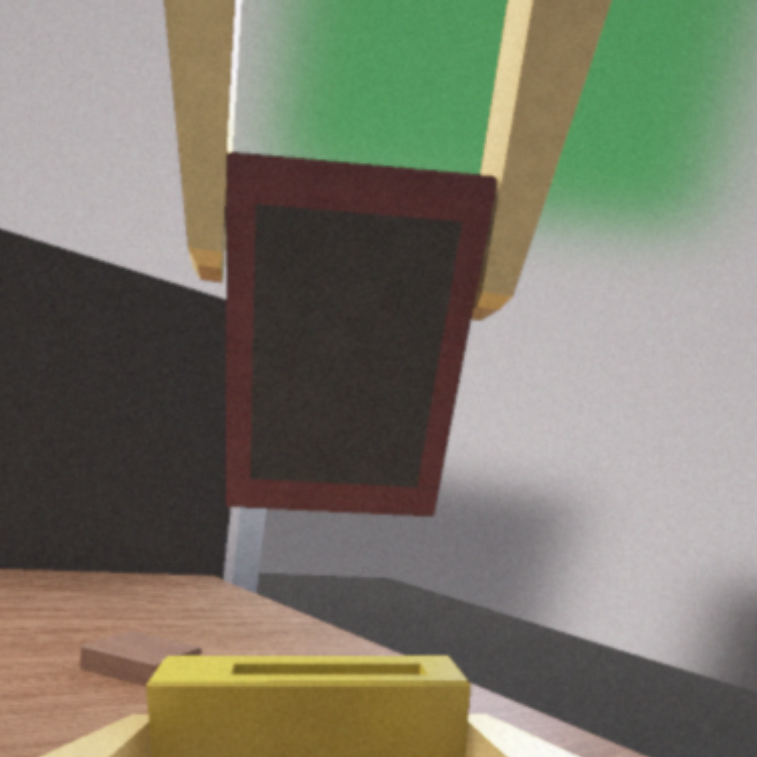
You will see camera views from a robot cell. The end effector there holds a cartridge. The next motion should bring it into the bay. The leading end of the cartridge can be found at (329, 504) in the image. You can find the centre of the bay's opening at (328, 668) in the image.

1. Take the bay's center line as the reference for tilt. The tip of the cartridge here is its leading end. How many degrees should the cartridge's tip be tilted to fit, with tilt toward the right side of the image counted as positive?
4°

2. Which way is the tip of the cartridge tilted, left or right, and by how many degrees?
Left, 4 degrees

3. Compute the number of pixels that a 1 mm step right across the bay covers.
5.5

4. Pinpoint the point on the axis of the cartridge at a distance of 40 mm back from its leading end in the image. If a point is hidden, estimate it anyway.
(357, 211)

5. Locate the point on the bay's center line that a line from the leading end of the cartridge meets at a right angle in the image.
(330, 504)

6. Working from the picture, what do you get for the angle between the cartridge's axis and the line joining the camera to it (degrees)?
69°

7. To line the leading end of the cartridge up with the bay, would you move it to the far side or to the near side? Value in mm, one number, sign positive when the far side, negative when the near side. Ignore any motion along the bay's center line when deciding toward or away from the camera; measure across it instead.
0.0

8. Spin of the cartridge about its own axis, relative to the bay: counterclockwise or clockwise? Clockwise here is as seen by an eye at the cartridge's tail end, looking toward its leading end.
Counterclockwise

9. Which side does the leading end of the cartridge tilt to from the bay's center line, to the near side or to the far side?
Far side

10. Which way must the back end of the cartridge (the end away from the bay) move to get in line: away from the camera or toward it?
Away from the camera
